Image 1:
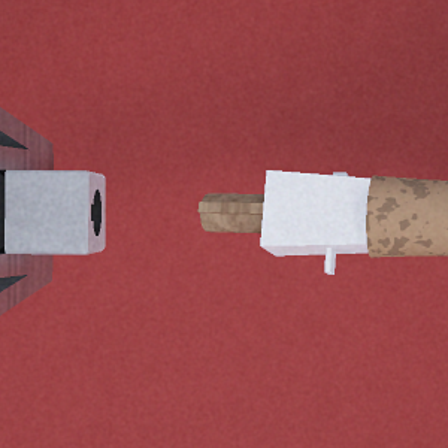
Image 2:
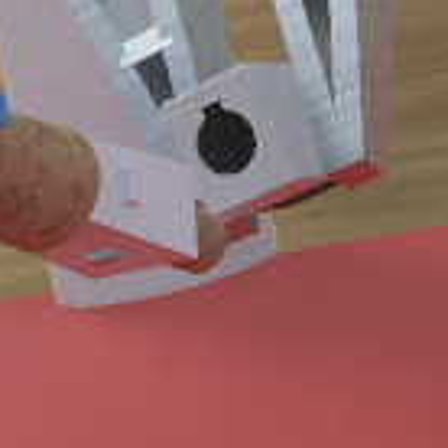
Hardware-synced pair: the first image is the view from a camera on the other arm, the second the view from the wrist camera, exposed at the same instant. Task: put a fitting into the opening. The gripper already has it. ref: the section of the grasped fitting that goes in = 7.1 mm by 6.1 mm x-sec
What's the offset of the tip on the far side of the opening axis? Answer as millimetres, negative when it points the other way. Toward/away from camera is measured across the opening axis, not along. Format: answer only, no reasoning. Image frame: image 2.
-2.9
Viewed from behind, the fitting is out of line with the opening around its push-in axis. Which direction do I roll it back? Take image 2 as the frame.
Counterclockwise
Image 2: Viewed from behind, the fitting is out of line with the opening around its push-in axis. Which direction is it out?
Clockwise
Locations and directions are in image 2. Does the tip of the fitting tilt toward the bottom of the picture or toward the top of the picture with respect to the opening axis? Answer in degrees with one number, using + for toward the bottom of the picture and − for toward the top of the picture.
16
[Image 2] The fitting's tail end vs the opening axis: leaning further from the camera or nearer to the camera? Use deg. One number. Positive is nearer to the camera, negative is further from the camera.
-5
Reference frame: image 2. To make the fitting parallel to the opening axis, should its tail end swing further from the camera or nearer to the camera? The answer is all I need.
nearer
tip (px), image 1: (206, 212)
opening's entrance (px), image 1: (97, 212)
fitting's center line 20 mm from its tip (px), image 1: (331, 215)
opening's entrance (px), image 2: (225, 142)
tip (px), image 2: (201, 243)
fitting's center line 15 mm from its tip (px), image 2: (115, 214)
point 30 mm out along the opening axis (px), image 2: (91, 154)
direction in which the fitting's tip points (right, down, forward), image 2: [0.54, 0.26, 0.80]
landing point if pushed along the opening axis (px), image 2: (263, 231)
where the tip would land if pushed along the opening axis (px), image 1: (109, 211)
